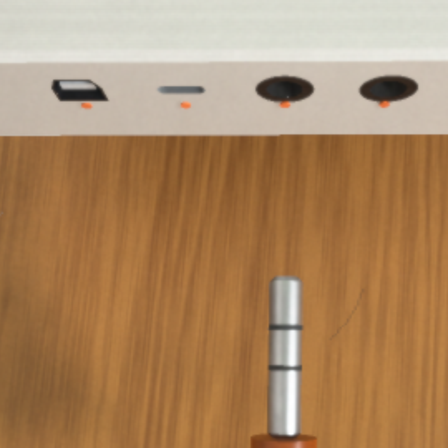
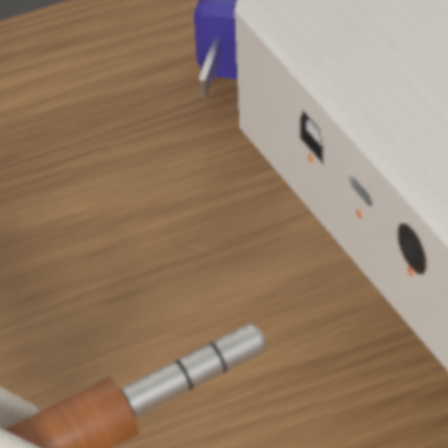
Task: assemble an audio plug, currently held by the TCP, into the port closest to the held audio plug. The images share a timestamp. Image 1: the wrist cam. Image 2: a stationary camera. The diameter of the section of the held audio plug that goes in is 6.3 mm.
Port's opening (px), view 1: (284, 89)
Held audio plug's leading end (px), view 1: (286, 276)
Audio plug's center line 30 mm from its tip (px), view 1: (283, 437)
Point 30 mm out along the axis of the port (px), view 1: (285, 245)
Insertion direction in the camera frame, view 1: [0.00, -0.99, 0.15]
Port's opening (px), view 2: (411, 248)
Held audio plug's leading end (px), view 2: (260, 336)
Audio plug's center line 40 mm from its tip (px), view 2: (76, 429)
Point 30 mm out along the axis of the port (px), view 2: (279, 305)
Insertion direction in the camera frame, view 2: [0.86, -0.39, 0.33]
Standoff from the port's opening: 34.5 mm
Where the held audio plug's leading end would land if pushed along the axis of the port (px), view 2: (411, 270)
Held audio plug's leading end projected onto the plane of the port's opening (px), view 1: (285, 103)
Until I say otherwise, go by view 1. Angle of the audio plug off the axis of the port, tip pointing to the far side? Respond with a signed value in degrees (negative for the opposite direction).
-7
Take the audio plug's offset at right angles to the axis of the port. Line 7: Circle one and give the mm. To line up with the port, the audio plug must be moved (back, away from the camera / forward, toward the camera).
Forward, toward the camera, 5.9 mm
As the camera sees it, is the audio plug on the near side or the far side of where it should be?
the far side
